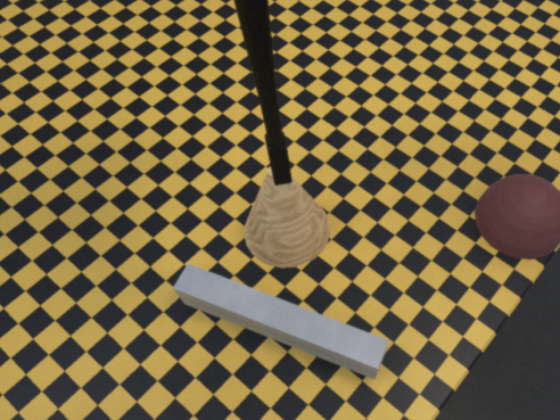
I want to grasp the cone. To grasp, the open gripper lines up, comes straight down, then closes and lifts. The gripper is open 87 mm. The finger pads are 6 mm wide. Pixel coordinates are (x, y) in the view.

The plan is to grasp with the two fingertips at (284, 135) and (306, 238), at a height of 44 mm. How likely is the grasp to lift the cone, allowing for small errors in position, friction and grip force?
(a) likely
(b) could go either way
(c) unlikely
b
